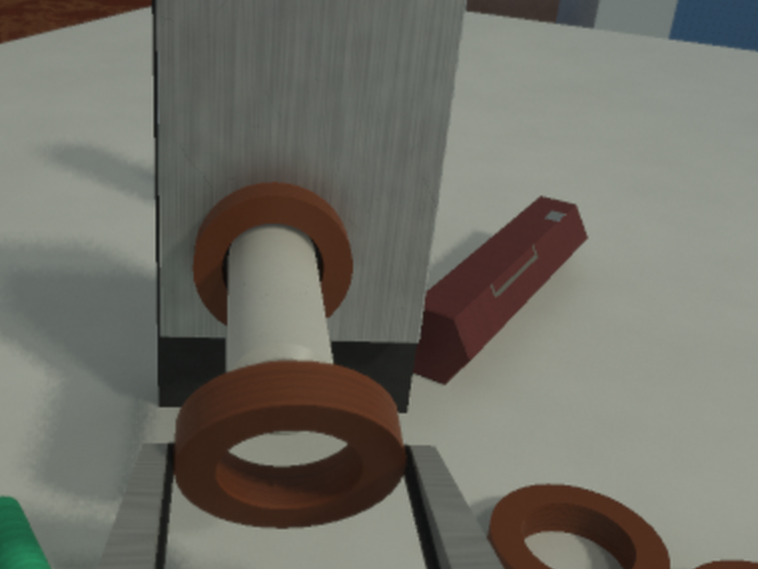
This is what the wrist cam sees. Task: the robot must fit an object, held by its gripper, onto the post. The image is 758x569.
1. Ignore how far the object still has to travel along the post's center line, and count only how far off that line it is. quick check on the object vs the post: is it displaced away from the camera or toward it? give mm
toward the camera, 3.8 mm
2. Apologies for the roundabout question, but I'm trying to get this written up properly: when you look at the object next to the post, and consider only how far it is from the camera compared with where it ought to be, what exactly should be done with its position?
Move it farther from the camera
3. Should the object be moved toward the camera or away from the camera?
away from the camera
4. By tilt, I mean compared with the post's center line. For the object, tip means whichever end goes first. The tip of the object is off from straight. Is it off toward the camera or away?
toward
